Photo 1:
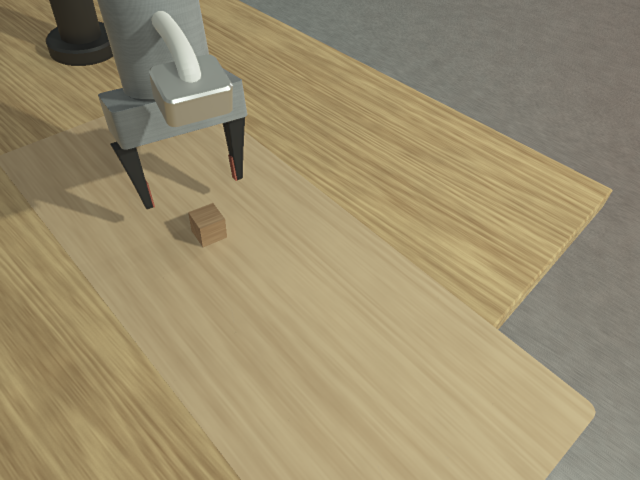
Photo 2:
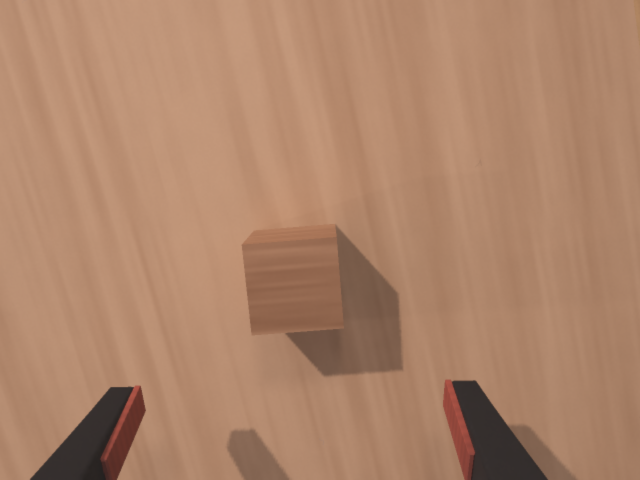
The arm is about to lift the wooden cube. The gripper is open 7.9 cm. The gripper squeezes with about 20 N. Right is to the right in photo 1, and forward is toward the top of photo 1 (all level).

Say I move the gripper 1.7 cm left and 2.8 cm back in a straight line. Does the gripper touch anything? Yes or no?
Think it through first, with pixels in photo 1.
Path of the gripper's tip: (195, 192) to (171, 212)
Height above the table: 3.1 cm to 3.1 cm
Nothing is in the way.
Answer: No
